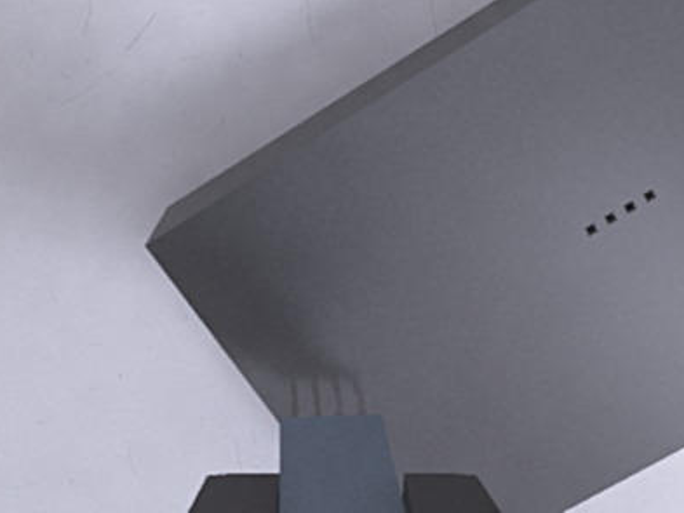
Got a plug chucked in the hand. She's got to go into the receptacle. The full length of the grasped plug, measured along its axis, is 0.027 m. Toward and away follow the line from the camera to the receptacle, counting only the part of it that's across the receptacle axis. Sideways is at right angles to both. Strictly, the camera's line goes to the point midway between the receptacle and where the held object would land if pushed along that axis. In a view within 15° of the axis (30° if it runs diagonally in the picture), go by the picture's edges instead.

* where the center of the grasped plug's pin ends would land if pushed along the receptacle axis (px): [325, 380]
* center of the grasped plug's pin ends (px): [325, 382]
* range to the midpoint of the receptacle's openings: 7.9 cm
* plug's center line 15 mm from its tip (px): [337, 486]
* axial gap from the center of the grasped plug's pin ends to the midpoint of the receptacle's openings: 0 mm
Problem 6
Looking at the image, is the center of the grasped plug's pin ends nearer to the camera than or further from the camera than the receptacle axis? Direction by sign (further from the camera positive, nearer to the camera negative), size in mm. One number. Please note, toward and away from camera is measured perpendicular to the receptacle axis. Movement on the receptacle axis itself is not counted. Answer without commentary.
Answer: 3
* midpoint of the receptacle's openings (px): [620, 212]
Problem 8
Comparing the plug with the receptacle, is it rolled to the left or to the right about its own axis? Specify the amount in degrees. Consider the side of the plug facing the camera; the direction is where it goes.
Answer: right, 33°
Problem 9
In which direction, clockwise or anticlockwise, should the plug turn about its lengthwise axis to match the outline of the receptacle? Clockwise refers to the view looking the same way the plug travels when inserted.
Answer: anticlockwise
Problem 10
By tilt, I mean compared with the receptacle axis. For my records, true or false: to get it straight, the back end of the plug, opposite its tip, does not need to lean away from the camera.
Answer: True
